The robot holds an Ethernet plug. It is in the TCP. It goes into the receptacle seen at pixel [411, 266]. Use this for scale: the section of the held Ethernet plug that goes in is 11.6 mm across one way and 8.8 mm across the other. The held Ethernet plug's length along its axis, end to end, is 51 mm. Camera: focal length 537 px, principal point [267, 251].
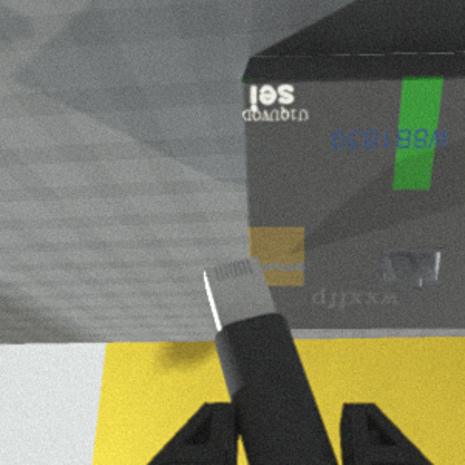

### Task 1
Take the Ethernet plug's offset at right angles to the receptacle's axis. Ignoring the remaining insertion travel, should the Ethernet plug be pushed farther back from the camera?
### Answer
Yes.
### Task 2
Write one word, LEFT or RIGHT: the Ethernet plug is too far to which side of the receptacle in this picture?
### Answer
LEFT
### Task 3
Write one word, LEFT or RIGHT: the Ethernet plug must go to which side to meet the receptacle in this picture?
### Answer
RIGHT
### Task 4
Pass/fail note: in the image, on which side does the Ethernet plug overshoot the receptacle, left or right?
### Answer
Left
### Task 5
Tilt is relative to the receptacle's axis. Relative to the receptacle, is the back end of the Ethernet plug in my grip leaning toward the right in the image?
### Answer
Yes
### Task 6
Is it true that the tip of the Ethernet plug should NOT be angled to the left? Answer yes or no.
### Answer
yes
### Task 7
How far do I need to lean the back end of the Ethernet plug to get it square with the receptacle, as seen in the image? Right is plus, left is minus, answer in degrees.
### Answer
-14°
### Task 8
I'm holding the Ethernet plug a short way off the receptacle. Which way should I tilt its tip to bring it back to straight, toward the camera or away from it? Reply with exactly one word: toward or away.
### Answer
away
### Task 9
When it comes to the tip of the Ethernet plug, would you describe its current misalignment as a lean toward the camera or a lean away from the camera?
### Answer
Toward
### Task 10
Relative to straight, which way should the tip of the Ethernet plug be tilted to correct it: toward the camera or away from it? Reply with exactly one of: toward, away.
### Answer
away
